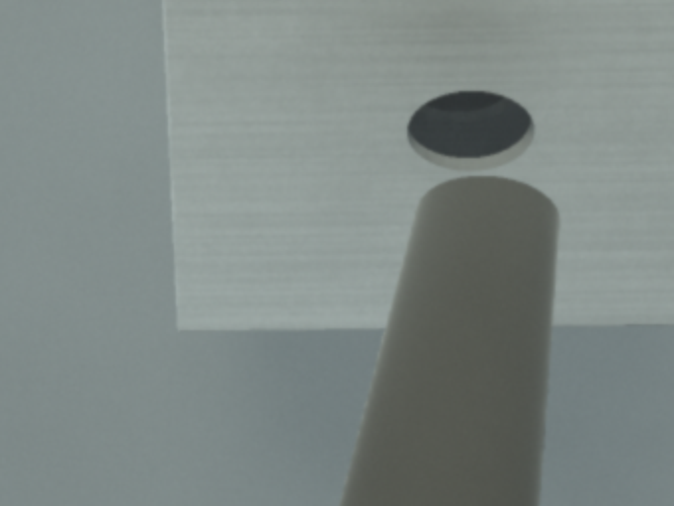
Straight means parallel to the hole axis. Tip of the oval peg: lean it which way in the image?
Left
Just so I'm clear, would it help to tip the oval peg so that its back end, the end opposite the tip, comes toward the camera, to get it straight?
Yes
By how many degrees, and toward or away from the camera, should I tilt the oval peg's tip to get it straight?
5 degrees, away from the camera.
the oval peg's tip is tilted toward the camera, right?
yes
